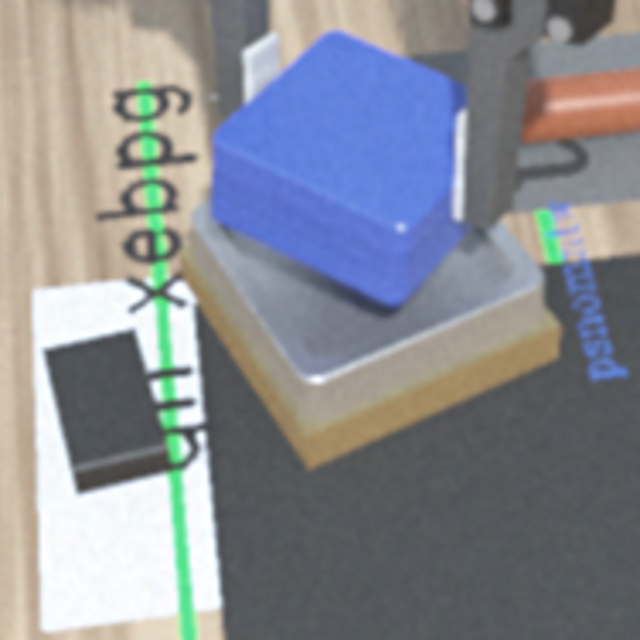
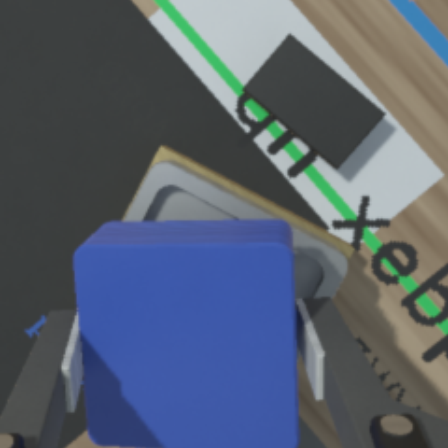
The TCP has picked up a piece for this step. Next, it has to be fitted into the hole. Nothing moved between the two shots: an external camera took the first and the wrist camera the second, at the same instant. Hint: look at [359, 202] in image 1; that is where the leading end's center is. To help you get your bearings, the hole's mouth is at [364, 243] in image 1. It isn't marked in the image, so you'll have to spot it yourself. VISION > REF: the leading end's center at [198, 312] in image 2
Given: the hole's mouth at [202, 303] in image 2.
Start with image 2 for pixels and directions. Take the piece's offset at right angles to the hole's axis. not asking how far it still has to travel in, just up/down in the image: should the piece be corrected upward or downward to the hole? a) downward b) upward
a
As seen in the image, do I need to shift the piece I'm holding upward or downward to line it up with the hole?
downward
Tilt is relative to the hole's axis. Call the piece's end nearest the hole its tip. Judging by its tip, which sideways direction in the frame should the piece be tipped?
Left
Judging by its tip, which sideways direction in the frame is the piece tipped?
Right
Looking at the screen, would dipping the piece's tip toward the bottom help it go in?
Yes
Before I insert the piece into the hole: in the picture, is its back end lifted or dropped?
Dropped
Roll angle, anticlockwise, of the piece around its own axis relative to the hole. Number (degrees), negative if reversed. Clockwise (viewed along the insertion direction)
+30
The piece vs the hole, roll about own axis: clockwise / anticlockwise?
Anticlockwise
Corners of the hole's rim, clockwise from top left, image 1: [211, 214], [409, 136], [521, 274], [315, 362]
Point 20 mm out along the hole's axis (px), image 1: [361, 173]
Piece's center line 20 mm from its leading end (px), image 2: [185, 350]
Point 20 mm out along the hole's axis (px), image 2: [197, 326]
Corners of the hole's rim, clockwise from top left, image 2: [163, 178], [330, 267], [241, 428], [80, 338]
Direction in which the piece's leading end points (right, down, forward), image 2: [0.16, -0.16, 0.97]
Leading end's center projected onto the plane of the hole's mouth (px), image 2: [202, 298]
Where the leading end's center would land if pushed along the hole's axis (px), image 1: [362, 248]
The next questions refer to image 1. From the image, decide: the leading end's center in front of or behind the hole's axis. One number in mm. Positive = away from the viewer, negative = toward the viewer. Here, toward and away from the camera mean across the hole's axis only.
-1.1
